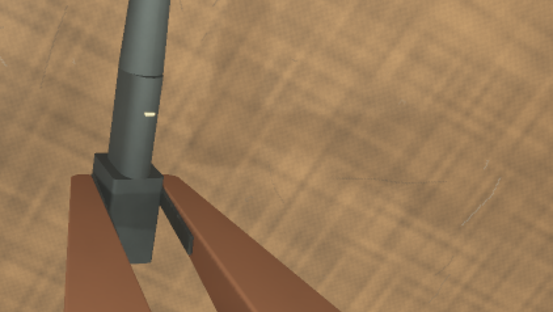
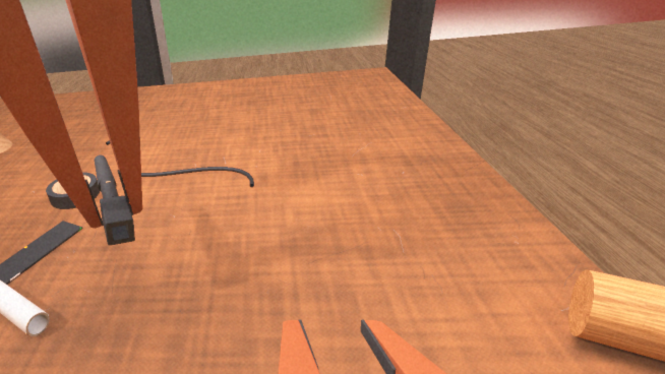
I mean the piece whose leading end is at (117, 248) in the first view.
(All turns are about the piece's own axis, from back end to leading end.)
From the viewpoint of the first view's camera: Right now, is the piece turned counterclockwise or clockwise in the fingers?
counterclockwise

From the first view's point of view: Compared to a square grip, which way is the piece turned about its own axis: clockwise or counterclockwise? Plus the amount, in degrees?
counterclockwise, 10°

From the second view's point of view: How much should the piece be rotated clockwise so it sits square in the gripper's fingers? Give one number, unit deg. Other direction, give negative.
-10
